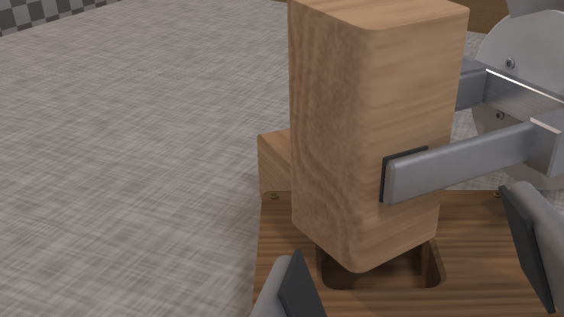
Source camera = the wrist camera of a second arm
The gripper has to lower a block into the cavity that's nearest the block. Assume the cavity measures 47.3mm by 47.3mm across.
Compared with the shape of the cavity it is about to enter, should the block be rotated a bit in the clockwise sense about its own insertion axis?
Yes
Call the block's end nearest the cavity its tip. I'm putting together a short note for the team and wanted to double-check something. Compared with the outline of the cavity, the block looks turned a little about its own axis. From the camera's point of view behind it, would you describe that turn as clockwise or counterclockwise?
Counterclockwise
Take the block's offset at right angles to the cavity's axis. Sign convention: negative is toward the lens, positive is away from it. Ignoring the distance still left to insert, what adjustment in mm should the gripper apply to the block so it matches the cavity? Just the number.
4.0
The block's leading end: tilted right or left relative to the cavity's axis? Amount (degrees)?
0 deg
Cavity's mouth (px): (377, 248)
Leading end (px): (363, 226)
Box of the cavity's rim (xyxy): [318, 215, 445, 287]
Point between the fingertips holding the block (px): (342, 152)
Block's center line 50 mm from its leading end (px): (371, 110)
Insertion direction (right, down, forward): [-0.06, 0.84, 0.55]
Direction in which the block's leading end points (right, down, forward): [-0.05, 0.83, 0.56]
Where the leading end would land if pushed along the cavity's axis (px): (361, 252)
